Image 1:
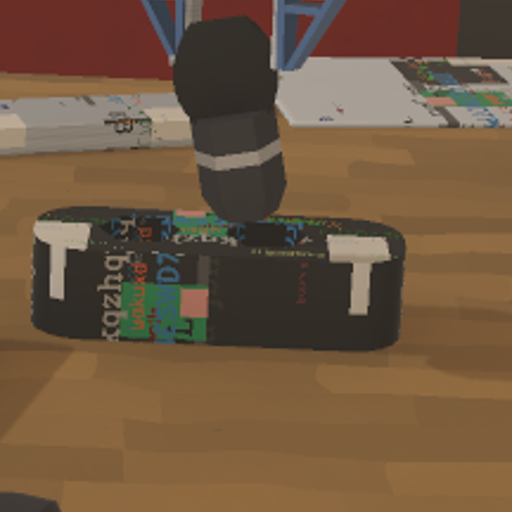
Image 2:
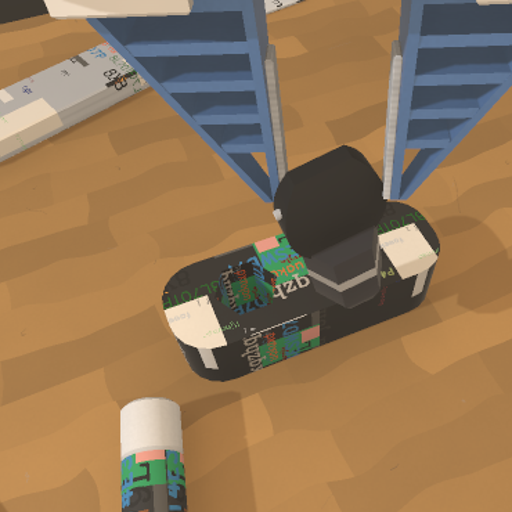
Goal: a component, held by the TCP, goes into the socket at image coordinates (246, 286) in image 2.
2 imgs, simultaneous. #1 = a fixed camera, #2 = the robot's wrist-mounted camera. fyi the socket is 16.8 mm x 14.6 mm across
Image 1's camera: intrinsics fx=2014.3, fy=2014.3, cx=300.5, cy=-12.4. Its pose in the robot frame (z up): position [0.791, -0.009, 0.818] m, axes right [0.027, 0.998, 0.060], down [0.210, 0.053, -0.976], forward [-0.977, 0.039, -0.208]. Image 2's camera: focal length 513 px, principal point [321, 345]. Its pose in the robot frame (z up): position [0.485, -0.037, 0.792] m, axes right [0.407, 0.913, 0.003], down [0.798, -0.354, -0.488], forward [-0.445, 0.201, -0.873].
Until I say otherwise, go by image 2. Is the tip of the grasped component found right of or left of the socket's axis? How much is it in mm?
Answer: Right, 25 mm
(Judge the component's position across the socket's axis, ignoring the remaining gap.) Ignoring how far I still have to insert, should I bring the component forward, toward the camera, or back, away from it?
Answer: I should bring it back.
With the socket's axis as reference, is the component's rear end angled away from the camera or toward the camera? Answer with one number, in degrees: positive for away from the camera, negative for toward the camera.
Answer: -2
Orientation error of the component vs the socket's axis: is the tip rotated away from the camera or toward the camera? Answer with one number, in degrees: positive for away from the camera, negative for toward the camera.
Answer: +2
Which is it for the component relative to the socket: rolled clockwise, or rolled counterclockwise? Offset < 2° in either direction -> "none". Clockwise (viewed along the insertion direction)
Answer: none
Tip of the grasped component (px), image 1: [248, 214]
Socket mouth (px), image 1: [140, 228]
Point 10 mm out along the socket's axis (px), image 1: [142, 180]
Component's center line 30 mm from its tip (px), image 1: [224, 62]
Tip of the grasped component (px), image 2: [352, 286]
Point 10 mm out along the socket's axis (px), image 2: [240, 262]
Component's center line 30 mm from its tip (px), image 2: [328, 198]
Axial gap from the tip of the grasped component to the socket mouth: 10 mm
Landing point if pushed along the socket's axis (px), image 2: [350, 310]
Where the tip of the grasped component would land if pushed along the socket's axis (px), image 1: [245, 262]
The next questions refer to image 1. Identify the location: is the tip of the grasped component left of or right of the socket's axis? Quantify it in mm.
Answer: Right, 21 mm
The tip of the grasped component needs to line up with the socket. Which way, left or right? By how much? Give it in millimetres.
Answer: Left, 21 mm
